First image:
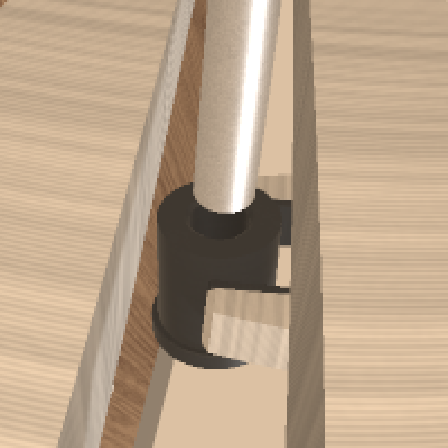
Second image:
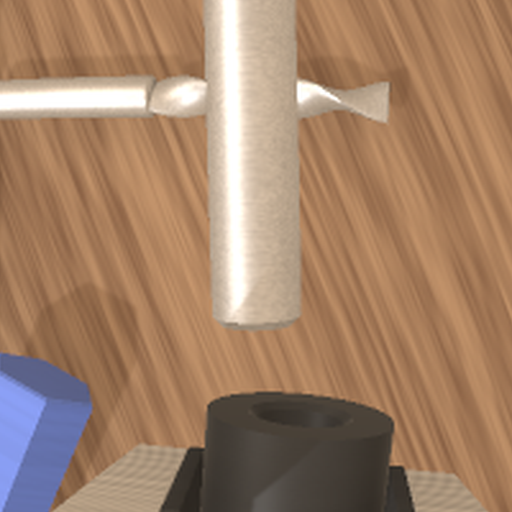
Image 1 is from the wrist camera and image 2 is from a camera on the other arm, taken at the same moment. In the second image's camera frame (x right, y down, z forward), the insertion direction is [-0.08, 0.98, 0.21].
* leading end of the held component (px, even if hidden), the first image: (223, 195)
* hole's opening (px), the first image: (219, 216)
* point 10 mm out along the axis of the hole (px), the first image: (220, 179)
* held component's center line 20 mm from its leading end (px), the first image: (232, 115)
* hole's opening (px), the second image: (301, 413)
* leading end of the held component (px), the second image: (257, 324)
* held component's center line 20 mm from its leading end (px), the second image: (253, 168)
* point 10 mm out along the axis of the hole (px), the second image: (307, 339)
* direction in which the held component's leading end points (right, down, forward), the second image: [0.02, 0.97, 0.25]
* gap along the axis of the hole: 12 mm
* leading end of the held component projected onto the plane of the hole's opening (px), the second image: (250, 410)
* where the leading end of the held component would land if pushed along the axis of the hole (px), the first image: (221, 238)
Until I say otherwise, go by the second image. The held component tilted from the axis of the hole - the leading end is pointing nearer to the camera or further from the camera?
further
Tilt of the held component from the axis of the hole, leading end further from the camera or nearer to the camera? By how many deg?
2.8° further
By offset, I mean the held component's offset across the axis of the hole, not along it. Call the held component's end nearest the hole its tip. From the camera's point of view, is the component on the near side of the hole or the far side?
The near side.
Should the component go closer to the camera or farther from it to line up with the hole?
Farther
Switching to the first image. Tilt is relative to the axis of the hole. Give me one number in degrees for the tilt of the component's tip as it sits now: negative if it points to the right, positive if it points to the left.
+2.6°
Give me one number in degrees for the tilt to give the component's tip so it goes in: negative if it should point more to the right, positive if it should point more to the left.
-2.6°
